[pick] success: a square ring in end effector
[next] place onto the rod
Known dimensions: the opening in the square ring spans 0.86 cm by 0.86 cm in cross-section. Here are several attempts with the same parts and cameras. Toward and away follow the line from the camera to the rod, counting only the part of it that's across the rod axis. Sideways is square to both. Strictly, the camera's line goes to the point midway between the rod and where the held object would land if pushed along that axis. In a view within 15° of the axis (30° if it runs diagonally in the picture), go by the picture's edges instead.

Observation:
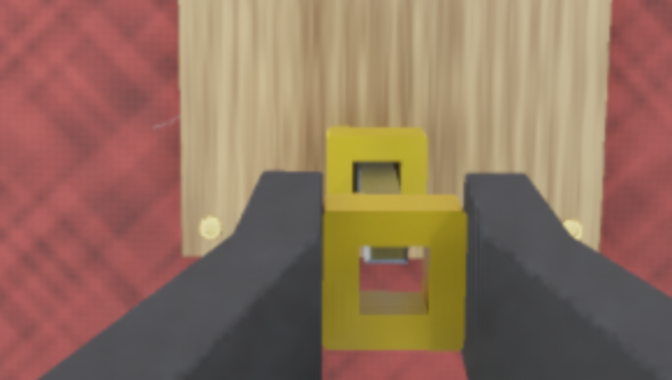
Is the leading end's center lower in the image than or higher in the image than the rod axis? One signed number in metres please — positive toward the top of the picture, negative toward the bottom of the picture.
0.000
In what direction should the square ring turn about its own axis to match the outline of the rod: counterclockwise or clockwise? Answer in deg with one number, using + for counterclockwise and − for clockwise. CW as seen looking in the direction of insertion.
0
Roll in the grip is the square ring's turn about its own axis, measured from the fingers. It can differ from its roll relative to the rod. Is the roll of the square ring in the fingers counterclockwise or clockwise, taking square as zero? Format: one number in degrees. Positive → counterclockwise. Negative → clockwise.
0
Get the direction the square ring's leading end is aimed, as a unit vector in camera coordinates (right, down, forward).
[0.02, -0.20, 0.98]

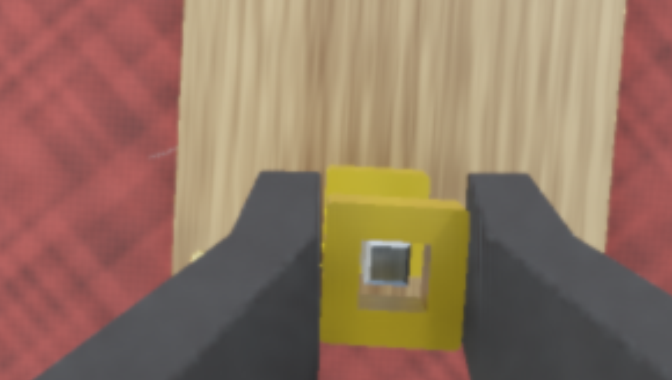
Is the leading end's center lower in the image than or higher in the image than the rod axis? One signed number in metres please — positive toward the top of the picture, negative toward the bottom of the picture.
0.001
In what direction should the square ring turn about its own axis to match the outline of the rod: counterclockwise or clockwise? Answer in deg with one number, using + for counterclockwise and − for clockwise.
0
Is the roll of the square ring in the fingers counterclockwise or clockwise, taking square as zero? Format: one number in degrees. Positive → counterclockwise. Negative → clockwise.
-3
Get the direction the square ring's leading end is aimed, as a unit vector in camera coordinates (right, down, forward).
[0.02, -0.13, 0.99]

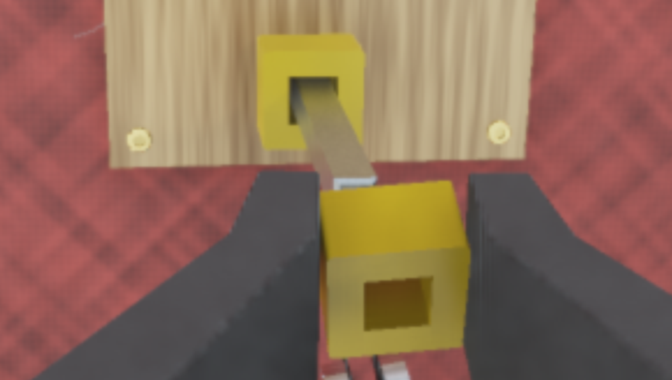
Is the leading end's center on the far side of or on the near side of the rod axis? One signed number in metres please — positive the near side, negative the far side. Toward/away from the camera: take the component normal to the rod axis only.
-0.001
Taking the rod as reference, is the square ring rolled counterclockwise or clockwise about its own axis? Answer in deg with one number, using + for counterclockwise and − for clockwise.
4
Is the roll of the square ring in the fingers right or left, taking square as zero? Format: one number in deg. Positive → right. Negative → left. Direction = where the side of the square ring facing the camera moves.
-1
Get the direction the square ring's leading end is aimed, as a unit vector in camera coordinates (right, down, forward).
[-0.10, -0.67, 0.74]

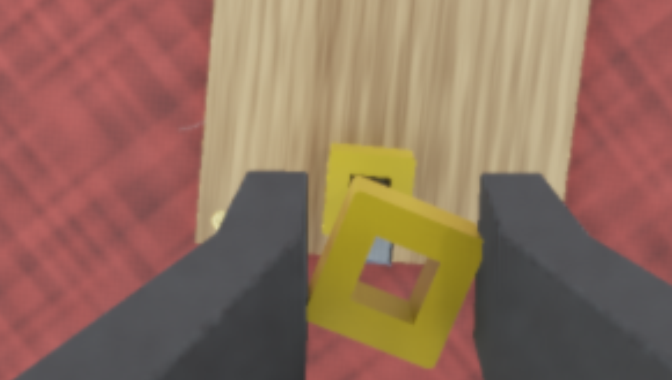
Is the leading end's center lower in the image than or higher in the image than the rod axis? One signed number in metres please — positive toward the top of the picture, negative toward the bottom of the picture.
0.009
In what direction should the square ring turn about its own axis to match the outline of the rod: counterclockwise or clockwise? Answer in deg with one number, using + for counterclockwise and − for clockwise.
17
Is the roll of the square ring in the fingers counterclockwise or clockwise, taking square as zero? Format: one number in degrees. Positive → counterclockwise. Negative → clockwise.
-22
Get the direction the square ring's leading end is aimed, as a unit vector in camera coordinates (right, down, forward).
[0.02, -0.20, 0.98]

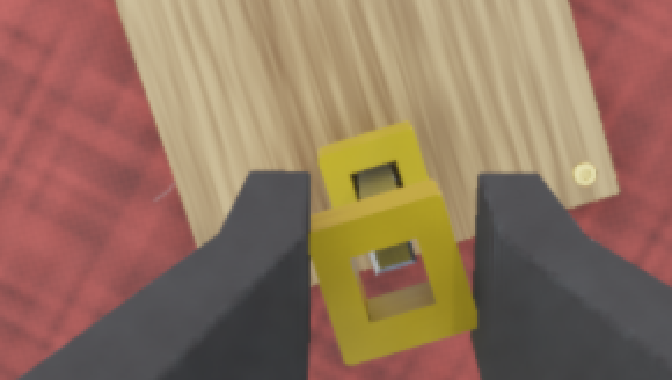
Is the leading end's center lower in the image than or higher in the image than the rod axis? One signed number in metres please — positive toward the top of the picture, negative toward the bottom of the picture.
0.001
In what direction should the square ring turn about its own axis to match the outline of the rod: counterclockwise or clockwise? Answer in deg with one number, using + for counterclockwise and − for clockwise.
0
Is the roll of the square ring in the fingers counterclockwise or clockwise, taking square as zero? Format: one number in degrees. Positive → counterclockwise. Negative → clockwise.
18
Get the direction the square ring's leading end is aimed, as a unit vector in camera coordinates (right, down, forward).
[0.02, -0.20, 0.98]

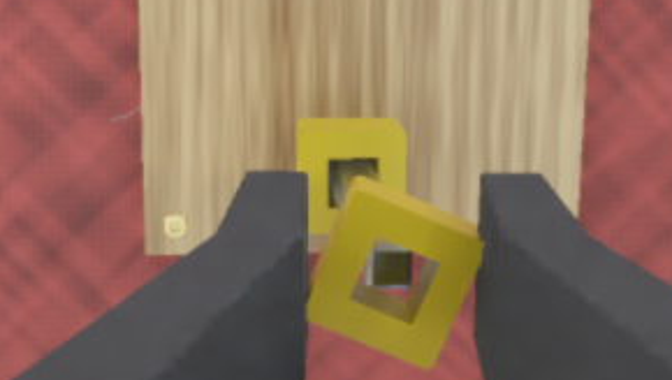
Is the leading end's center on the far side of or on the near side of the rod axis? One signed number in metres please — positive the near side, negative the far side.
0.001
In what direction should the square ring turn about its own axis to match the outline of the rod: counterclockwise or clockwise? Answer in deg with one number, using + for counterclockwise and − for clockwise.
23
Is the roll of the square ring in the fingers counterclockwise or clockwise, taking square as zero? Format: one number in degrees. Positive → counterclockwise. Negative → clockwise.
-23
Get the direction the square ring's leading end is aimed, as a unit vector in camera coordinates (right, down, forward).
[0.02, -0.20, 0.98]

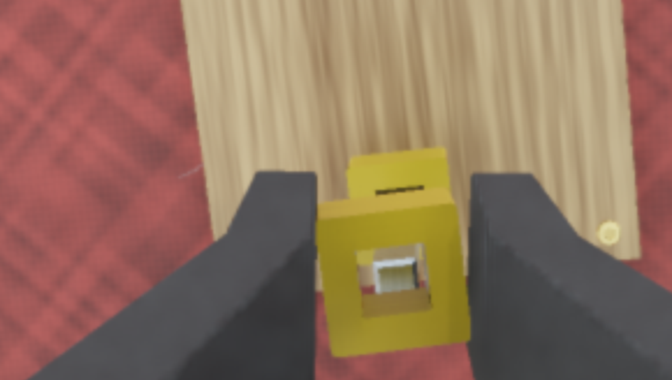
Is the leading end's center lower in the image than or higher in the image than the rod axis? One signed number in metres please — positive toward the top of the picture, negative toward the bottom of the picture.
0.005
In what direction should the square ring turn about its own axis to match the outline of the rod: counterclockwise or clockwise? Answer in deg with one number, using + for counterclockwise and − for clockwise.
-1
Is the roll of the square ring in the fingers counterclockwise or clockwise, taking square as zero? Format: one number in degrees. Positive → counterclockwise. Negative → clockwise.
8
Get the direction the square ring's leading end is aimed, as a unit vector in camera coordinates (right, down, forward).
[0.02, -0.20, 0.98]

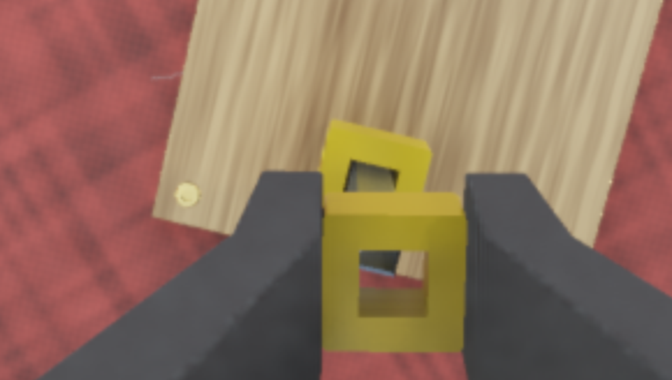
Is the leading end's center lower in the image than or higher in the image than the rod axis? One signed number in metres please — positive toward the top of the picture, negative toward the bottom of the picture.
-0.001
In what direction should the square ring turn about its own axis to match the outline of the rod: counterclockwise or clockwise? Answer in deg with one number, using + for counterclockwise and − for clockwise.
-13
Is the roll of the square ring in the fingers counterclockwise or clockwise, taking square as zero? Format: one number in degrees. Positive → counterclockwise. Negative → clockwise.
0
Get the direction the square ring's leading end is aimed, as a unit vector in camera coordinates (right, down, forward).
[0.03, -0.26, 0.96]
